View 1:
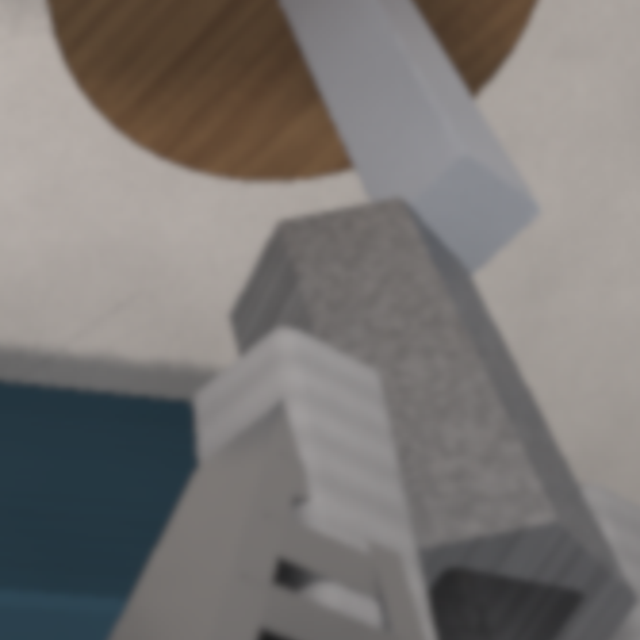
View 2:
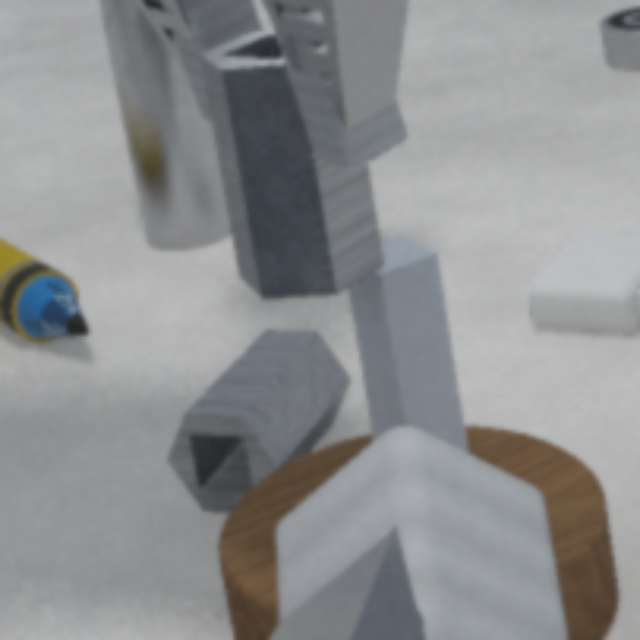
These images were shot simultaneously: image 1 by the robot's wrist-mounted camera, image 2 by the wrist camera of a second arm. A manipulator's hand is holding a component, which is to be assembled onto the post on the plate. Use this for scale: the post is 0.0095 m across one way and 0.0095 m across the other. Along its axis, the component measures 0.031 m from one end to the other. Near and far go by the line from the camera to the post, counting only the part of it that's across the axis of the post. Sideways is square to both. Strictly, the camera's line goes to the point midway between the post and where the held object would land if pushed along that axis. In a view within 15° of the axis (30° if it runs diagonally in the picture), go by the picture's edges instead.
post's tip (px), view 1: [462, 221]
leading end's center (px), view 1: [347, 289]
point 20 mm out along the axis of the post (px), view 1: [563, 409]
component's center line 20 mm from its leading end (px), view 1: [423, 487]
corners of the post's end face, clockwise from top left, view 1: [380, 232], [465, 152], [544, 209], [460, 286]
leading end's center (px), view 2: [311, 272]
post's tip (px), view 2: [389, 254]
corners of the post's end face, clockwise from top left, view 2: [340, 257], [399, 235], [439, 252], [379, 274]
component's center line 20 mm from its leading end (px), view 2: [287, 128]
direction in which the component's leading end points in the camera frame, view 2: [0.16, 0.97, 0.18]
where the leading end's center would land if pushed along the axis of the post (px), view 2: [311, 273]
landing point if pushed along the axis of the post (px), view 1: [346, 288]
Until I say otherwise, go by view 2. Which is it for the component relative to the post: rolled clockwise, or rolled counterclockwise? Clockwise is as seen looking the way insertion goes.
counterclockwise
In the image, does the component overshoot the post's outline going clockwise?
No.
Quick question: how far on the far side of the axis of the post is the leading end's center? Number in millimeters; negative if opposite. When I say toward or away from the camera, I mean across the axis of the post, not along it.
-2.3
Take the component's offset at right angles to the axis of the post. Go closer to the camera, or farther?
Farther.
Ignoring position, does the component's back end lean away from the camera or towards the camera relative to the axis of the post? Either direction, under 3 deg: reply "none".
none
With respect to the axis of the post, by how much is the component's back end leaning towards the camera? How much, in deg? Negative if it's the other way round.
0
